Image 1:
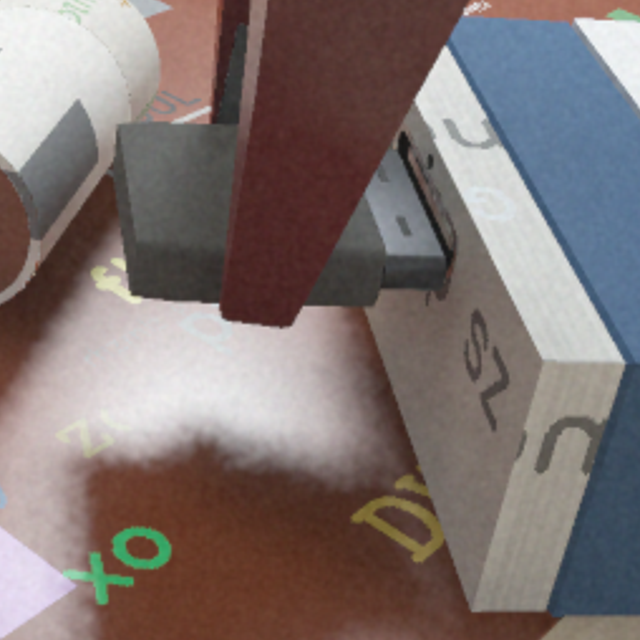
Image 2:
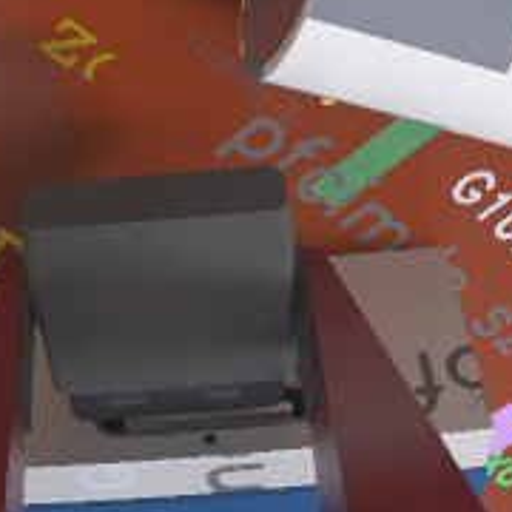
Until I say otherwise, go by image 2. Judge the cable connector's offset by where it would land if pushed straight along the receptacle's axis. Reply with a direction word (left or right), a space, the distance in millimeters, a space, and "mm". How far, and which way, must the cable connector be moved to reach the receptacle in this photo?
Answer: right 4.5 mm
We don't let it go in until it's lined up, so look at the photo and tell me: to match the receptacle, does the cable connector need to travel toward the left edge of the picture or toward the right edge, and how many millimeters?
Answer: Toward the right edge, 4.5 mm
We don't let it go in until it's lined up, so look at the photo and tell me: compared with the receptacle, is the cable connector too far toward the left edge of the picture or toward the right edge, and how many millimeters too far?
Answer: Toward the left edge, 4.5 mm
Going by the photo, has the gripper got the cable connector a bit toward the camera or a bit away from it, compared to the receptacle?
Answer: A bit away from the camera, 0.7 mm.
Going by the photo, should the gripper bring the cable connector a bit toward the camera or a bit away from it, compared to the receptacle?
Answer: A bit toward the camera, 0.7 mm.
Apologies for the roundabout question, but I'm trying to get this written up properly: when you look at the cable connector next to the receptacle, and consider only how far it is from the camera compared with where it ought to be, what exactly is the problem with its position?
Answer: It's too far from the camera
